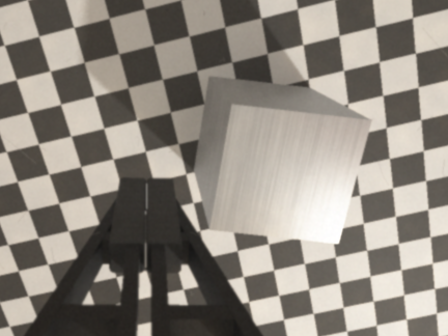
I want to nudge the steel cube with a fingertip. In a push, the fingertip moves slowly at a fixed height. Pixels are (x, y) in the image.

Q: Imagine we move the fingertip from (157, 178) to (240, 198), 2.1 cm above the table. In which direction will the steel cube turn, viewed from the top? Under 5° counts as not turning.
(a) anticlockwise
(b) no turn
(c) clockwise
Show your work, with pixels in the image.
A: In the image, it goes mostly right.
The center of mass is at (266, 150). Projected to the push's height, it's at (263, 146).
The push's line passes below the center of mass.
Pushing right, below the center of mass, turns it counterclockwise.
Answer: a
